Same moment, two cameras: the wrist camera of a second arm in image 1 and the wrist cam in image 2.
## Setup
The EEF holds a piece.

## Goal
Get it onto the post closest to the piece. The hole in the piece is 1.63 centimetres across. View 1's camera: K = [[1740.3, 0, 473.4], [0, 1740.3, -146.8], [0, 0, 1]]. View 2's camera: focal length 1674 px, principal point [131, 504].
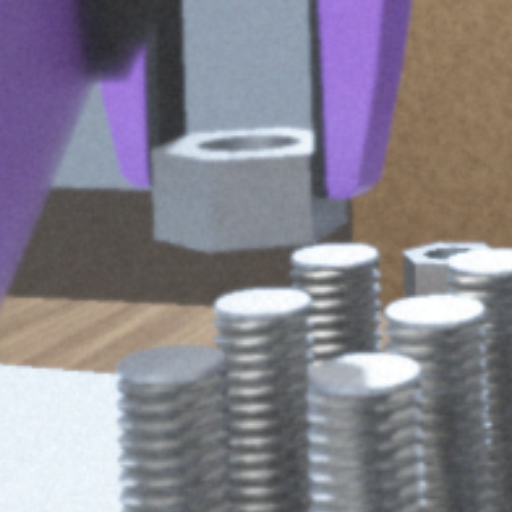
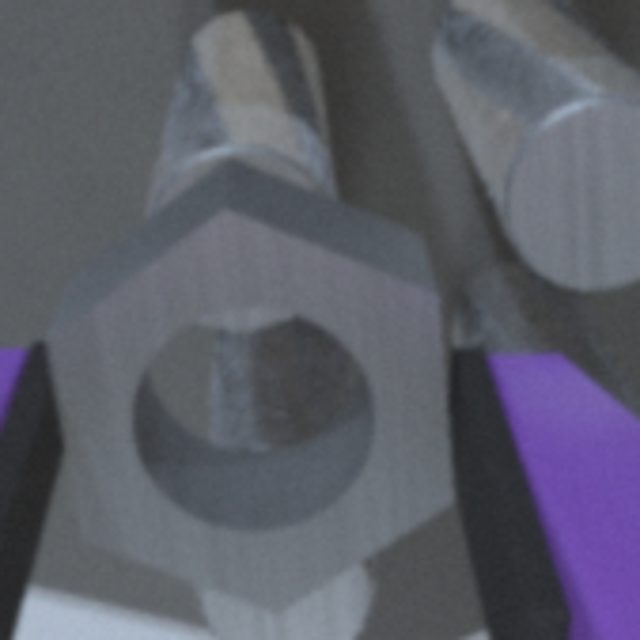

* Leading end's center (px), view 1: [251, 231]
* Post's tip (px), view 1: [262, 301]
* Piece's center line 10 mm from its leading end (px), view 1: [250, 166]
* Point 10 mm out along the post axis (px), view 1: [261, 237]
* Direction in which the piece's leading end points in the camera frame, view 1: [0.03, 1.00, 0.00]
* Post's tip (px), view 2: [240, 242]
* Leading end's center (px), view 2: [254, 351]
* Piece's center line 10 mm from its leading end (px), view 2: [253, 402]
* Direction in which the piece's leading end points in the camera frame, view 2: [0.07, -0.44, 0.90]
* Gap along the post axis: 12 mm
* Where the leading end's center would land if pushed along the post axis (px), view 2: [255, 298]
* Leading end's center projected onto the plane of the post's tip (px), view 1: [254, 309]
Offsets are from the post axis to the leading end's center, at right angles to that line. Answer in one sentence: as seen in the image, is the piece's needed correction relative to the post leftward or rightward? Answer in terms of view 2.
Its needed correction is leftward.
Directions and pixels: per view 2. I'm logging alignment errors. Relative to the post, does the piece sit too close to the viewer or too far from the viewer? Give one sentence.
It sits too far from the viewer.
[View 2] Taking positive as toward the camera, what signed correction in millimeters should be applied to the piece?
+5 mm
